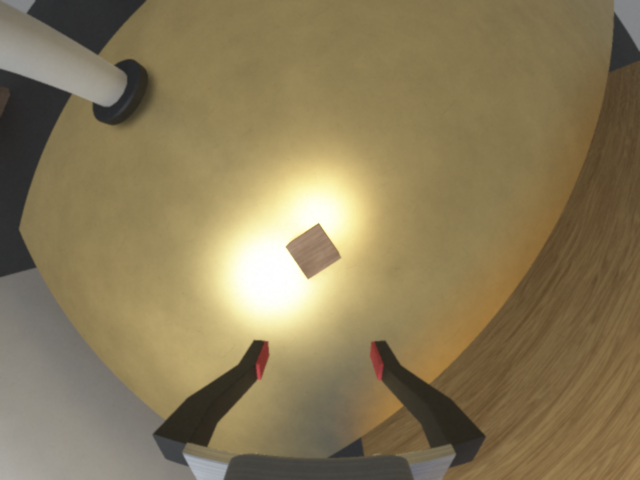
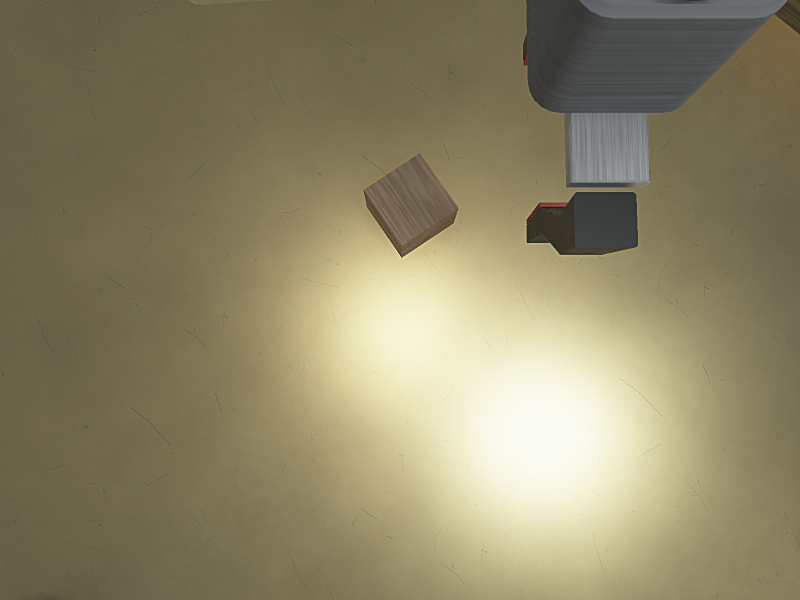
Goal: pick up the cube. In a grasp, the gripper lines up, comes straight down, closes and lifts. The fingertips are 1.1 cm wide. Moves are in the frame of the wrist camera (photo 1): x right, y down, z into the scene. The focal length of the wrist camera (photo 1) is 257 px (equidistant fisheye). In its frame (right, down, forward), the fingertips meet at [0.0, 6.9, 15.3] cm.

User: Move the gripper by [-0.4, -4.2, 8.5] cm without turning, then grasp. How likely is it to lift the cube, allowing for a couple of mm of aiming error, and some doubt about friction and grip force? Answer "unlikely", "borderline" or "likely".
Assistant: unlikely

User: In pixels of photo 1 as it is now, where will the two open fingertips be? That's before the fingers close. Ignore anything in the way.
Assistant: [281, 268] and [350, 269]

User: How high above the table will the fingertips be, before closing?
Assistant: 1.4 cm

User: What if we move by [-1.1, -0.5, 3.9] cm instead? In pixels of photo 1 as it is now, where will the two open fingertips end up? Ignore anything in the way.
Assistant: [263, 322] and [346, 323]

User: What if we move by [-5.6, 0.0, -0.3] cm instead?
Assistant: [189, 342] and [282, 351]

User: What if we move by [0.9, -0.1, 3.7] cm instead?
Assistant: [289, 328] and [372, 328]

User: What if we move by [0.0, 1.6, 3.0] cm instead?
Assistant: [277, 351] and [362, 351]
